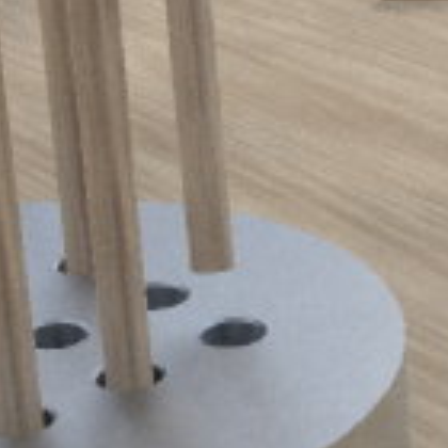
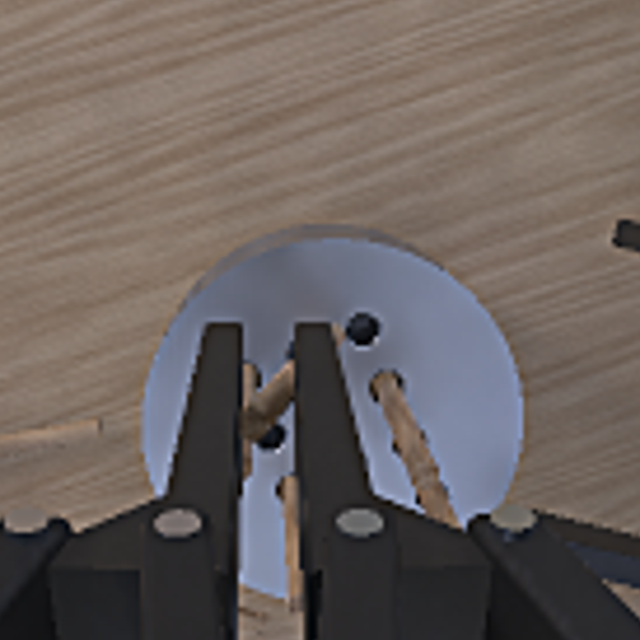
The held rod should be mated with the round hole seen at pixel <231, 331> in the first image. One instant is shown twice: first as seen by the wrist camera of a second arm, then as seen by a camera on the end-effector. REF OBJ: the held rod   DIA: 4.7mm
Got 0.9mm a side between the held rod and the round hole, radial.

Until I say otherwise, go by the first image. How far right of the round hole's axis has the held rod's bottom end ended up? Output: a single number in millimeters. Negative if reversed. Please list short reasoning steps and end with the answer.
Tip at (212, 268), round hole at (231, 331)
Gap along the axis ≈ 4.5 mm
Pushed straight in, it lands at (215, 308)
Its miss has a component of 14.5 px left
Scale that way ≈ 9.73 px/mm
Offset = 14.5 / 9.73 = 1.5 mm
=> -1.5
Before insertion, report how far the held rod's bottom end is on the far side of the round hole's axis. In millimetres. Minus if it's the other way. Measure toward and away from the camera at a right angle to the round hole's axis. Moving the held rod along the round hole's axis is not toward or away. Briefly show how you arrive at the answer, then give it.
The first image: tip at (212, 268), round hole at (231, 331)
The second image: tip at (333, 335), round hole at (363, 330)
Let g be the gap along the axis, d the offset away from the first image's camera, and s the offset to the right in the first image
s ≈ -1.5 mm
In the first image it looks 6.6 mm out along the axis: 0.9 g + 0.43 d = 6.6
In the second image it looks -5.6 mm across the axis (right is positive): -0.8 d + 0.61 s = -5.6
Solving: g = 4.5 mm, d = 5.9 mm
=> 5.9
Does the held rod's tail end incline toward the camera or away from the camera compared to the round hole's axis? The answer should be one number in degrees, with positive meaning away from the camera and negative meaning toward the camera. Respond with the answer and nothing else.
13
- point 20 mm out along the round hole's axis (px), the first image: (218, 147)
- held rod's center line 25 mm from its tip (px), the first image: (190, 26)
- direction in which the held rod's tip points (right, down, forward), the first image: [0.07, 0.98, 0.20]
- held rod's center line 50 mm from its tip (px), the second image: (281, 392)
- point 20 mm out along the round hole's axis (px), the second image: (372, 353)
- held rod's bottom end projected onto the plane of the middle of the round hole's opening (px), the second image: (332, 330)
